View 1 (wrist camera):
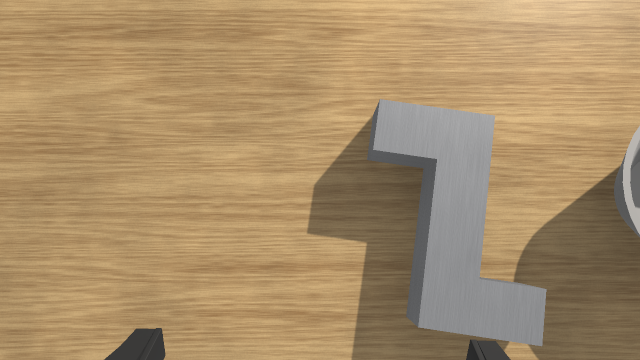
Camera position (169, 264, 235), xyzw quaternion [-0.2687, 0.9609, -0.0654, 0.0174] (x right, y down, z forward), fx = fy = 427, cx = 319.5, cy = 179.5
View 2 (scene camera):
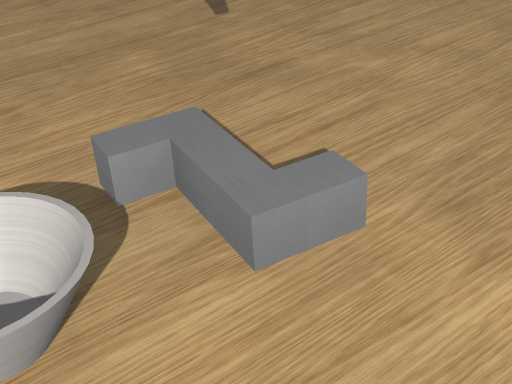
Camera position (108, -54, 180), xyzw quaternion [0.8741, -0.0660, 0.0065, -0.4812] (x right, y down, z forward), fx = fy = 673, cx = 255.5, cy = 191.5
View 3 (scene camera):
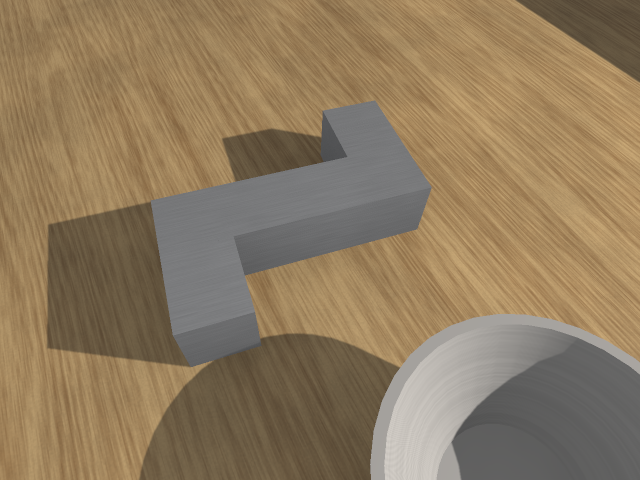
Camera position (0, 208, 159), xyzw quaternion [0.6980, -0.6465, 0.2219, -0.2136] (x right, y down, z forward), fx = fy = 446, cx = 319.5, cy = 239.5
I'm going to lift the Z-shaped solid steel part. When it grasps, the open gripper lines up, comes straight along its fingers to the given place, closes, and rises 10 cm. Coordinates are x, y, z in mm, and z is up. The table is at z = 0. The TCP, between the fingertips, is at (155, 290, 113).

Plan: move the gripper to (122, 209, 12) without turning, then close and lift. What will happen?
It's held firmly, and lifts cleanly.

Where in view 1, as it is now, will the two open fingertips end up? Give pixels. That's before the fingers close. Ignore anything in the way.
(371, 192) and (529, 198)

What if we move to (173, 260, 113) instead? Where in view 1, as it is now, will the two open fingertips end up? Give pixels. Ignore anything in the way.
(167, 214) and (458, 225)

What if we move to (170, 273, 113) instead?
(151, 259) and (446, 270)
